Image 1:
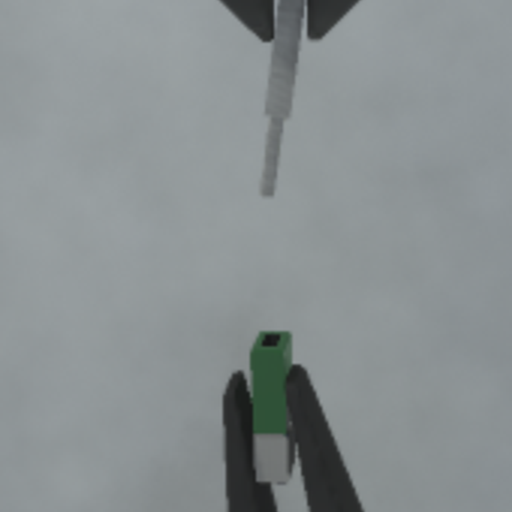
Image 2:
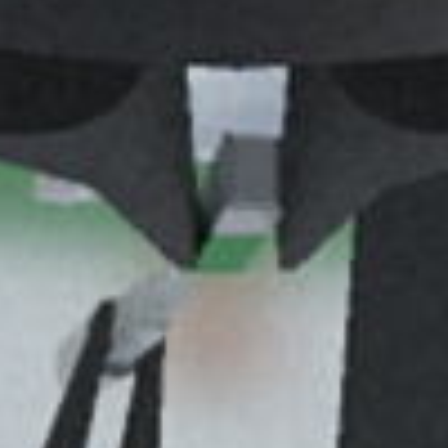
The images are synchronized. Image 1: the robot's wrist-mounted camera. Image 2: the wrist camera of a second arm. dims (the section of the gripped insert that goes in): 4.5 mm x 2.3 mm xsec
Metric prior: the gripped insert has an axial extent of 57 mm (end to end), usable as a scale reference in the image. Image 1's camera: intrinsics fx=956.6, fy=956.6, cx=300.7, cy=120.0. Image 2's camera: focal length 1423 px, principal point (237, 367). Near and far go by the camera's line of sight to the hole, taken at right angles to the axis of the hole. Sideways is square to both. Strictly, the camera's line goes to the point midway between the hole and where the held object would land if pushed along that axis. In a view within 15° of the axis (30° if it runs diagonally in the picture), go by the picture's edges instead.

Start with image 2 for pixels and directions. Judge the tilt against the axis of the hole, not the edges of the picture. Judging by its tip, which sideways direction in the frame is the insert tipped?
Right
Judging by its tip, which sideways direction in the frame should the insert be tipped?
Left
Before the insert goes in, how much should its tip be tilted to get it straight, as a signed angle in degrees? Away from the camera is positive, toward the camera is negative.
-4.8°
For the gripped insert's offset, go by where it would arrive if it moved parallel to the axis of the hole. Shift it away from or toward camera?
Toward
